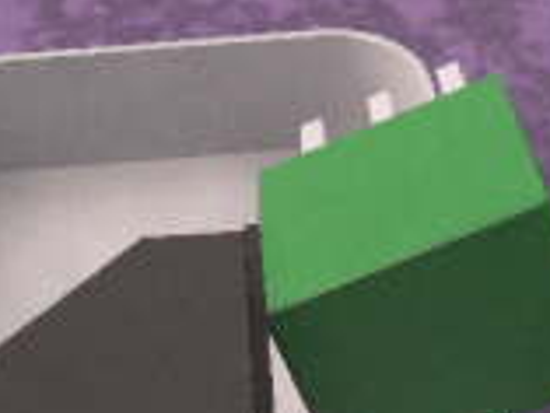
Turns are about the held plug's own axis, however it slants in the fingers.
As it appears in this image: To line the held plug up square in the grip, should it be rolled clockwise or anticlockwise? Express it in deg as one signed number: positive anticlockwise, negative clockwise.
-20.7

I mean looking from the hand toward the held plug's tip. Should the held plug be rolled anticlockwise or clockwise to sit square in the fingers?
Clockwise

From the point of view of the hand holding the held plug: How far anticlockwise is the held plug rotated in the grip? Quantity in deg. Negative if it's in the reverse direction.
20.7

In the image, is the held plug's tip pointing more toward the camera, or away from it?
Away
